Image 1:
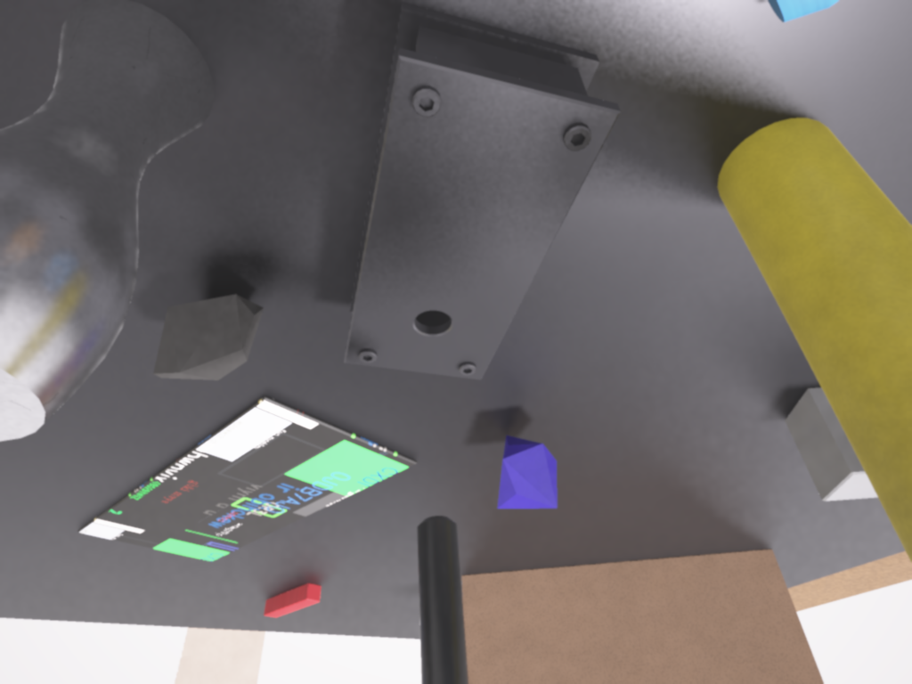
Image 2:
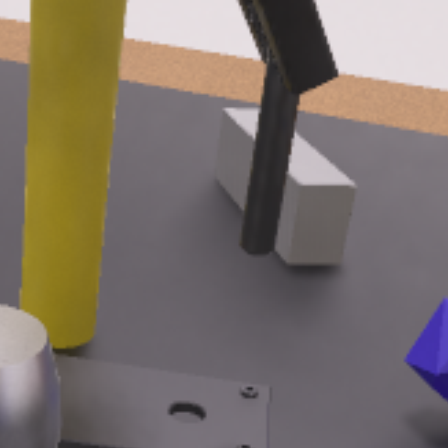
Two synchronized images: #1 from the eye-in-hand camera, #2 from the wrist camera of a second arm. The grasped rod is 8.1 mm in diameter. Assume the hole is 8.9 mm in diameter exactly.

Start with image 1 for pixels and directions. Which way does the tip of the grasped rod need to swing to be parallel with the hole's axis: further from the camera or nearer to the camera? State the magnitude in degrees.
1° further

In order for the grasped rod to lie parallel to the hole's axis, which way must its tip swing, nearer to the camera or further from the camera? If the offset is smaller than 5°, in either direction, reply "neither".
neither

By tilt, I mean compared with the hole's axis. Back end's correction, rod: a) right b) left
b

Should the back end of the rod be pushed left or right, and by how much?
Left, 2°

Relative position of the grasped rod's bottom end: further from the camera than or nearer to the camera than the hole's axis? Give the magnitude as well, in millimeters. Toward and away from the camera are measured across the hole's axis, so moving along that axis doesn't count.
11.0 mm further

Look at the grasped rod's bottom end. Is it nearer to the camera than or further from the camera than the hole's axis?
Further
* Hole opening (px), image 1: (433, 323)
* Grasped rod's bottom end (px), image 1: (436, 520)
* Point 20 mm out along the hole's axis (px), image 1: (433, 394)
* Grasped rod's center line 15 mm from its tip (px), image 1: (440, 599)
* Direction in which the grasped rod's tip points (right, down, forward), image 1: [-0.07, -0.79, 0.61]
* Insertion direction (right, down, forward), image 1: [-0.03, -0.78, 0.62]
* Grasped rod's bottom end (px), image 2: (256, 251)
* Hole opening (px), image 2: (187, 412)
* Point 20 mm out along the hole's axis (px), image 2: (196, 340)
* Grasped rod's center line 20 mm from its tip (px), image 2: (269, 166)
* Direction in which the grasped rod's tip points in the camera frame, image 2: [-0.10, 0.91, 0.40]
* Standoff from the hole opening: 43.3 mm
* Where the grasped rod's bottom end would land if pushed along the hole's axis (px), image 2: (230, 412)
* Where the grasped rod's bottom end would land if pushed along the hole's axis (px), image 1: (434, 352)
